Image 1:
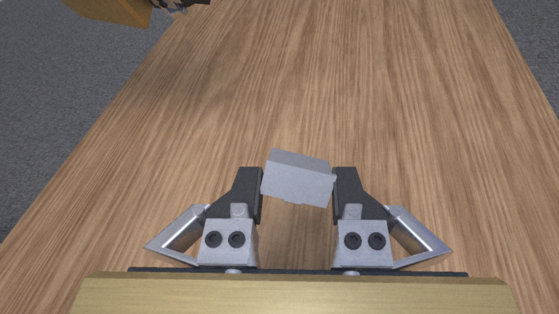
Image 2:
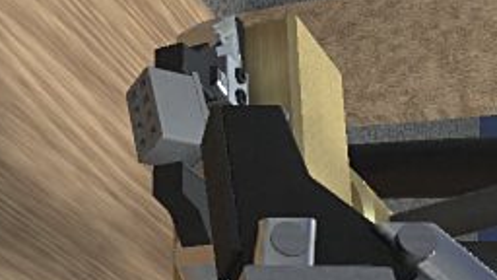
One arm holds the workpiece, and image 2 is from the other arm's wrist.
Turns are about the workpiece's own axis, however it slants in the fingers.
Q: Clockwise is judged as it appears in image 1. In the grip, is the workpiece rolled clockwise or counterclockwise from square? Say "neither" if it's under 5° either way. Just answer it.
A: clockwise

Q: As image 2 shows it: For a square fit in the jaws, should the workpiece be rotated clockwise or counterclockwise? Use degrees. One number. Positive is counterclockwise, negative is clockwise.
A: -15.4

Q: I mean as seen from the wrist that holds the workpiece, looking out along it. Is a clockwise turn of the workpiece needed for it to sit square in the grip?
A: no
